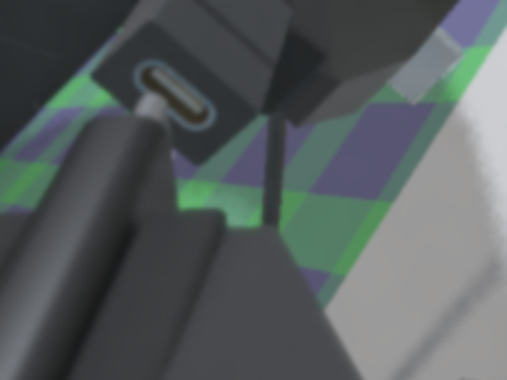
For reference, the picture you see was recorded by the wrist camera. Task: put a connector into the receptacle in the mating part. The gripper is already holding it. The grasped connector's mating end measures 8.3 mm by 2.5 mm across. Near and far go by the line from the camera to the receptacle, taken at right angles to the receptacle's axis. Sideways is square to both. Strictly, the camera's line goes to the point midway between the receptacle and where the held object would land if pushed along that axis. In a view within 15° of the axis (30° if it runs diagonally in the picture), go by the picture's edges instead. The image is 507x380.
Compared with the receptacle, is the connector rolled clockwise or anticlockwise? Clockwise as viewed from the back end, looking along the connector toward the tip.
clockwise
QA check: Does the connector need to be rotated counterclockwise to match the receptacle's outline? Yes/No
Yes
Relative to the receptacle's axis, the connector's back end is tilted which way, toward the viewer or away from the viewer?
away
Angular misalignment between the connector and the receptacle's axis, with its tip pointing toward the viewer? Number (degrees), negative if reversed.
+2
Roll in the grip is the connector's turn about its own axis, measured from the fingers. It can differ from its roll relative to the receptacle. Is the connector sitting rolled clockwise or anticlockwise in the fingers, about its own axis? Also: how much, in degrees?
0 degrees
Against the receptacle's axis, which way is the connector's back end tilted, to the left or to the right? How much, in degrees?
1 degree right
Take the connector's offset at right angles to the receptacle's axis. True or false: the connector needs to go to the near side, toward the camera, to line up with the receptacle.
False
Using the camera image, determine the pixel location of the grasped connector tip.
(157, 129)
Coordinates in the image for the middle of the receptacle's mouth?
(174, 95)
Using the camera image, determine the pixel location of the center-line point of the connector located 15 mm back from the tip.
(102, 250)
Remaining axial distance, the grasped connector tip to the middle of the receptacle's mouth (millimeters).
8.0 mm
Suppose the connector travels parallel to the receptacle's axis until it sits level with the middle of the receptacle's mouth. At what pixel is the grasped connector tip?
(181, 82)
